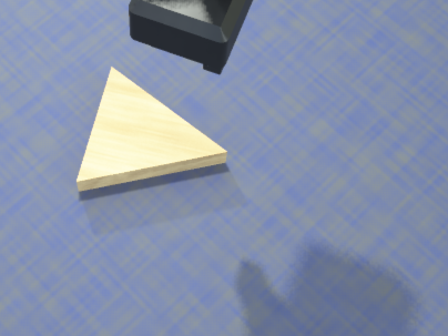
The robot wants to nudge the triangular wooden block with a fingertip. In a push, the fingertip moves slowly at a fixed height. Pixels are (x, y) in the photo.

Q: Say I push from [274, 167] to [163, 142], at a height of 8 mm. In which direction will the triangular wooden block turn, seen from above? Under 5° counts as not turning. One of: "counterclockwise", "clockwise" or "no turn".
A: no turn
